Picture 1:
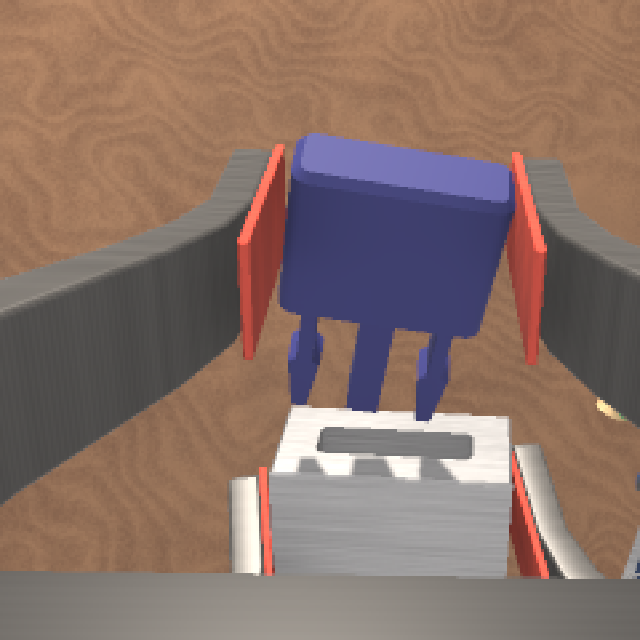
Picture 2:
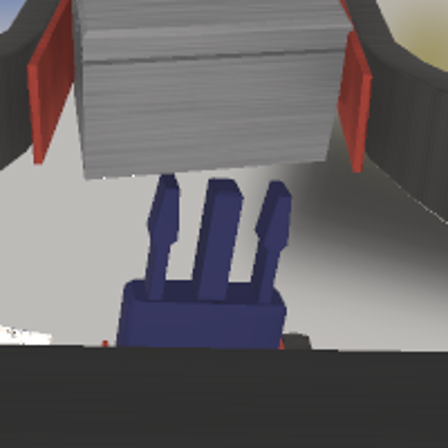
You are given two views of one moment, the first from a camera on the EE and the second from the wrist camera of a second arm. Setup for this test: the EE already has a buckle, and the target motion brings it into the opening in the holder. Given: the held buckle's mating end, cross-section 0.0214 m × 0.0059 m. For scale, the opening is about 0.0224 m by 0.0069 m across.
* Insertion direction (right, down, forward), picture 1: [-0.04, 0.90, 0.43]
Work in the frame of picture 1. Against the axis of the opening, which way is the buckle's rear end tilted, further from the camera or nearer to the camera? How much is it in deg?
20° nearer
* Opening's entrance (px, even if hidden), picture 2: [196, 129]
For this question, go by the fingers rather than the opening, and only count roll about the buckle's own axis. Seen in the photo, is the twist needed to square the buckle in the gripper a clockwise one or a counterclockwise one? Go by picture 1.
It's a counterclockwise twist.
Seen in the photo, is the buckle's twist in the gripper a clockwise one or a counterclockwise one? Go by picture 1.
It's a clockwise twist.
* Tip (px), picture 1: [362, 396]
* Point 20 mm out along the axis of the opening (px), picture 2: [188, 224]
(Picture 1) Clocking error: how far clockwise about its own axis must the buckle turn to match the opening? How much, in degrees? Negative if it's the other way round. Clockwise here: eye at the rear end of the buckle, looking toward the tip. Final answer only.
3
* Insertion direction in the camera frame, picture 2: [0.10, -0.76, -0.64]
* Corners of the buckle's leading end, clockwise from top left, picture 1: [295, 371], [431, 389], [430, 422], [290, 403]
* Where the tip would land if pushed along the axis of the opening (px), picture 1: [362, 451]
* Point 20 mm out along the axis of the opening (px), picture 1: [398, 319]
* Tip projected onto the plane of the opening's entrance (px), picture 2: [231, 139]
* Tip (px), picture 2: [226, 184]
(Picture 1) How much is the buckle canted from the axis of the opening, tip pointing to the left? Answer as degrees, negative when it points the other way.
7
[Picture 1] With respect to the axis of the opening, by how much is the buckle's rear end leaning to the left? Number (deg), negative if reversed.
-7
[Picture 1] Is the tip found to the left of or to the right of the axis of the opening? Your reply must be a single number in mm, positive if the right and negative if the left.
-4.8
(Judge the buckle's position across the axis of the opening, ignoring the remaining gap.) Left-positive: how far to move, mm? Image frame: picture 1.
-4.8 mm
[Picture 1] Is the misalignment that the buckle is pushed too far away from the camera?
No
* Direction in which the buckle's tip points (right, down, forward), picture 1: [-0.18, 0.69, 0.70]
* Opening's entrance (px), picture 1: [395, 442]
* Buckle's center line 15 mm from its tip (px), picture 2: [210, 272]
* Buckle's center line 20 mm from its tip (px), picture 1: [382, 297]
